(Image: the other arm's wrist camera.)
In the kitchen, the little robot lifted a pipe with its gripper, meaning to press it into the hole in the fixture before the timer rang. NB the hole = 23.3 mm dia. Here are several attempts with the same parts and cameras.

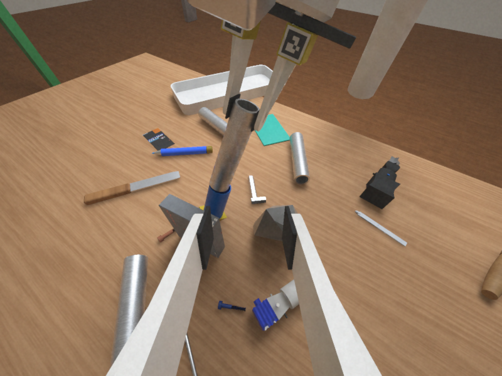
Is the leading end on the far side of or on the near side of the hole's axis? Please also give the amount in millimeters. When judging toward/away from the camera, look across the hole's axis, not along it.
0.2 mm to the near side
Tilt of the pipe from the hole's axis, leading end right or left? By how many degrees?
3° left
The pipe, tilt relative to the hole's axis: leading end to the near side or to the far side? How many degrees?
1° to the far side
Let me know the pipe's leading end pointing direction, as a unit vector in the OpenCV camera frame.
[-0.35, 0.66, 0.67]

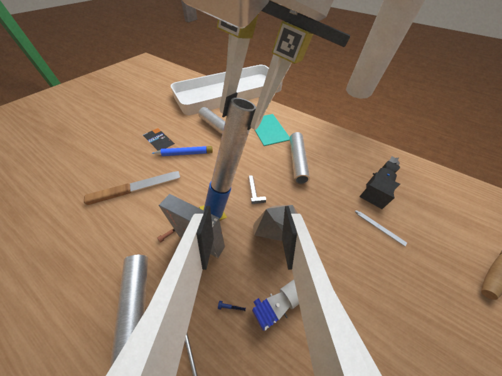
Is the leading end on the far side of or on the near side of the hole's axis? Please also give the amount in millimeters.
0.0 mm
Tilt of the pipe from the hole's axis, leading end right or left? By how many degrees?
0°
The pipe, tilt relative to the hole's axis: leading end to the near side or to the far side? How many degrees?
0°
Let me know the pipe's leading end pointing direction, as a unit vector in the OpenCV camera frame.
[-0.30, 0.69, 0.66]
